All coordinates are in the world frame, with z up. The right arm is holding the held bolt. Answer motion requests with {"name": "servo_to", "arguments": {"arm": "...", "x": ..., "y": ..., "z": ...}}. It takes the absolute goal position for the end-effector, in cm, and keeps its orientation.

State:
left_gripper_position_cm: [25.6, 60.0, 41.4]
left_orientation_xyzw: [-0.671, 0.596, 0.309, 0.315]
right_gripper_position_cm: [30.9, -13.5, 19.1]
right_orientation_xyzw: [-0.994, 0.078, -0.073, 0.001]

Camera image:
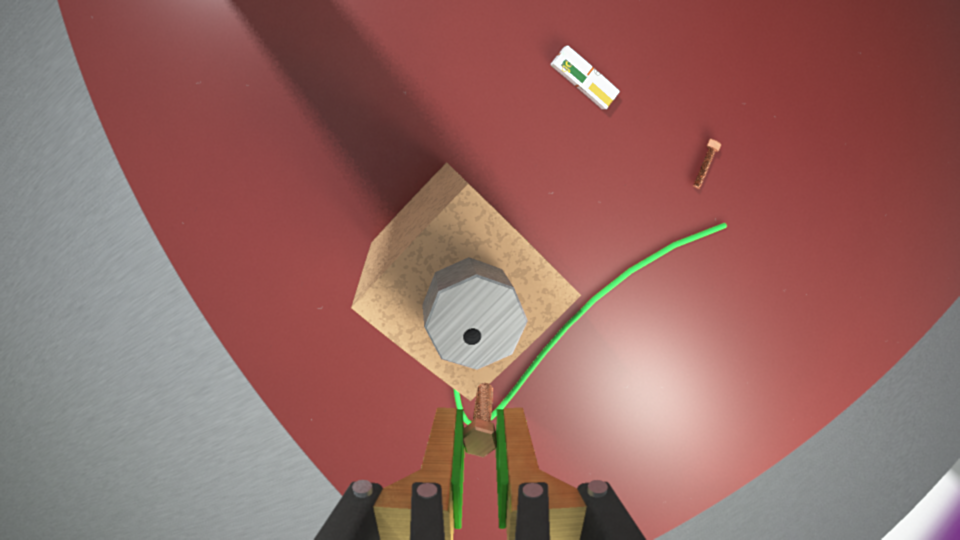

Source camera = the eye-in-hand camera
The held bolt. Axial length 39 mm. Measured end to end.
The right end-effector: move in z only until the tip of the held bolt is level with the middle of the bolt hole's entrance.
{"name": "servo_to", "arguments": {"arm": "right", "x": 30.9, "y": -13.5, "z": 17.0}}
